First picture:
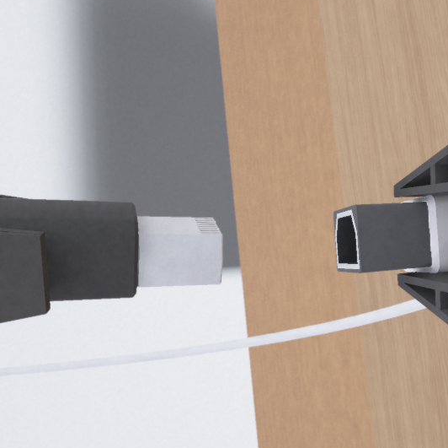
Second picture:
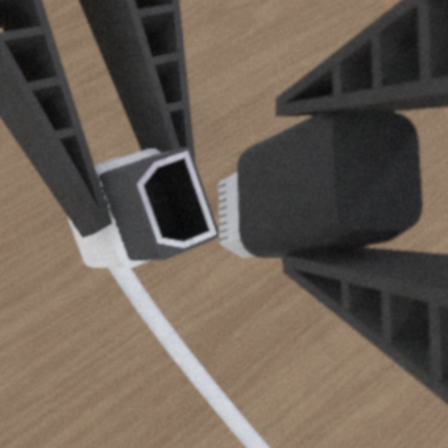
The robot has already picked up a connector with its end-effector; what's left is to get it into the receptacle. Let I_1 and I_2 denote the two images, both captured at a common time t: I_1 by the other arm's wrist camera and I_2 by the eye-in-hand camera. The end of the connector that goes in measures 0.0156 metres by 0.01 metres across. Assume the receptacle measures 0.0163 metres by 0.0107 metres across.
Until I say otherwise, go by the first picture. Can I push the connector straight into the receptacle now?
No. Swing the connector's tail end 3.7 degrees toward the bottom of the picture and 6.5 degrees further from the camera, pivoting on its tip. Turn it 21.5 degrees anticlockwise, as seen from its tail end. Shift the connector 3.7 mm nearer to the camera. Then slide it straight in.
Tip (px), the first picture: (216, 248)
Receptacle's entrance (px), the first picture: (346, 240)
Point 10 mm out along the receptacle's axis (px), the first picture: (301, 243)
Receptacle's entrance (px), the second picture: (175, 203)
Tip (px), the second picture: (244, 214)
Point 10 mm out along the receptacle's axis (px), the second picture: (196, 200)
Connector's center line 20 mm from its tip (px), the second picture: (293, 198)
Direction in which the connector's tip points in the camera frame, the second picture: [-0.50, 0.14, 0.86]
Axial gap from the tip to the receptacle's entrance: 27.2 mm
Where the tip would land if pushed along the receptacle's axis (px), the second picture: (180, 220)
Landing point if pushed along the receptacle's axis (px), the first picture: (341, 239)
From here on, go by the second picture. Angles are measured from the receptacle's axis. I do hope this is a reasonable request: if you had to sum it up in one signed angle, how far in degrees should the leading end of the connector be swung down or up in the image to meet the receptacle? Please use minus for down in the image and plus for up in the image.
+5.5°
